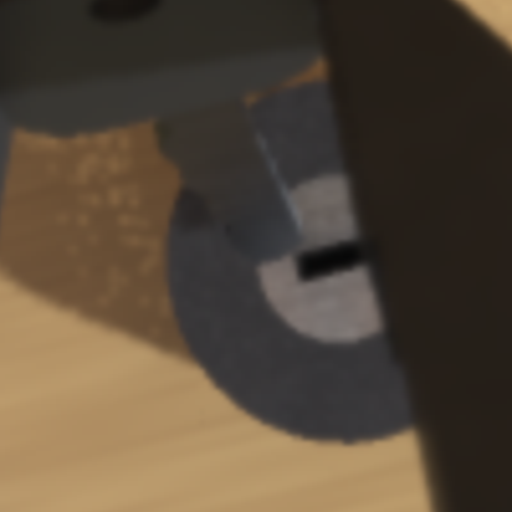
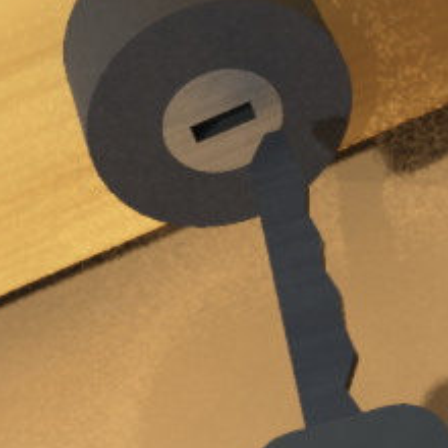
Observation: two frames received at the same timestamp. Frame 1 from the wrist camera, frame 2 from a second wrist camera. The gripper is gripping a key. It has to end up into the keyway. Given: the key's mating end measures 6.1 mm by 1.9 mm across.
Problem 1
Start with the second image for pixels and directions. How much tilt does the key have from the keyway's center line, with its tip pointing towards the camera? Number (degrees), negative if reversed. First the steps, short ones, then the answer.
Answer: If it were straight, the key would be seen about 40° from end-on
It's seen about 56° from end-on
Its rear end leans 56 - 40 = 16° away from the camera, so its tip points towards the camera
=> +16
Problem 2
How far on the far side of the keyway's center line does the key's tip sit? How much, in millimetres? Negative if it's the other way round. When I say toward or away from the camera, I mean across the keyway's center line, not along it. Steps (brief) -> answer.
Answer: The second image: tip at (275, 136), keyway at (223, 122)
The first image: tip at (267, 250), keyway at (336, 258)
Let g be the gap along the axis, d the offset away from the second image's camera, and s the offset to the right in the second image
s ≈ 4.2 mm
In the second image it looks 3.1 mm out along the axis: 0.62 g + 0.78 d - 0.02 s = 3.1
In the first image it looks -0.4 mm across the axis (down is positive): -0.96 d + 0.28 s = -0.4
Solving: g = 3.1 mm, d = 1.6 mm
=> +1.6
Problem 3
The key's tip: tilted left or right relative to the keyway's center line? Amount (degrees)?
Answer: right, 9°
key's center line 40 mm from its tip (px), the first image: (146, 28)
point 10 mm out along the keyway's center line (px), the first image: (303, 257)
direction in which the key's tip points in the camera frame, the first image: [0.21, 0.46, 0.86]
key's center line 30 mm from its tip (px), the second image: (338, 413)
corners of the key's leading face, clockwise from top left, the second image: (264, 133), (282, 128), (287, 138), (269, 144)
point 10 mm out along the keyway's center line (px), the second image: (249, 185)
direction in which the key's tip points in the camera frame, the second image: [-0.21, -0.91, 0.36]
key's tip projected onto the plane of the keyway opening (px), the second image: (267, 117)
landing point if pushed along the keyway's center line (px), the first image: (278, 251)
